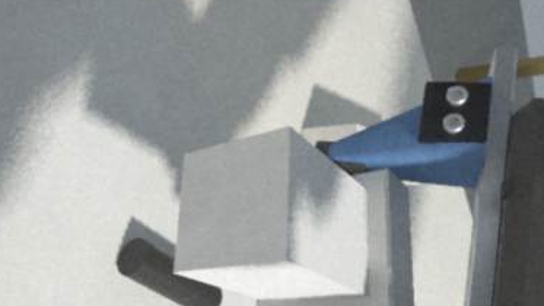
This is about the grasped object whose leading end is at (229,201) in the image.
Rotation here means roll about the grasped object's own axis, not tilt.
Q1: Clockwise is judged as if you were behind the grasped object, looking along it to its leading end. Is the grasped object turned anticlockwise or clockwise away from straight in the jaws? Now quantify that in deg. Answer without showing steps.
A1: 10° clockwise
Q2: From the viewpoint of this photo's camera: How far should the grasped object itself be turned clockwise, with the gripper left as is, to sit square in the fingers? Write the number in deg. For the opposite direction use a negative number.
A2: 10
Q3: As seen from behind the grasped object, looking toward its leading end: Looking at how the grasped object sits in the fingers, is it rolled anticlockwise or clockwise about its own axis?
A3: clockwise
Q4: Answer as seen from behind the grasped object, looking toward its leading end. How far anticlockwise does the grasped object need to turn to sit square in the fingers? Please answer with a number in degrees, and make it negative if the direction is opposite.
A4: 10
